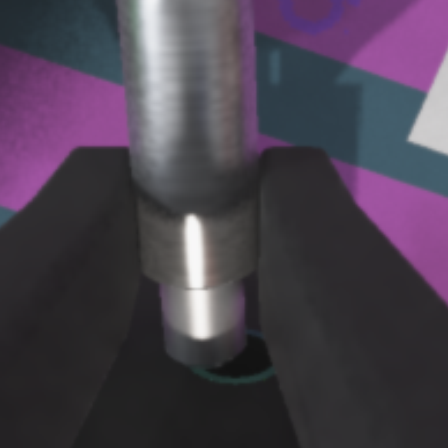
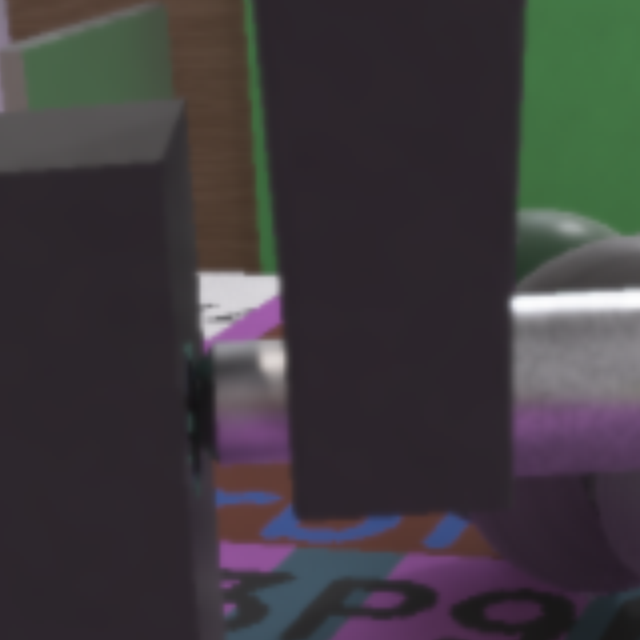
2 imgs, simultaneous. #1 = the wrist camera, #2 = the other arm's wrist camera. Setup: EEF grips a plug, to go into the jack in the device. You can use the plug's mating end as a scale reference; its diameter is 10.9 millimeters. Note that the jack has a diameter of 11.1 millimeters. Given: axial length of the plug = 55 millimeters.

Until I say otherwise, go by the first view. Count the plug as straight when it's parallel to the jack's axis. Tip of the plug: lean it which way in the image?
Left
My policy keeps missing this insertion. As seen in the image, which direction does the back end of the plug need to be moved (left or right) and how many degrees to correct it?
Right, 2 degrees
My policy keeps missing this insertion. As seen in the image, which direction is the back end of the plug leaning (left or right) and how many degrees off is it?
Left, 2 degrees
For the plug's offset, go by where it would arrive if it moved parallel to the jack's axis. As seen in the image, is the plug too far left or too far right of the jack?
Too far left
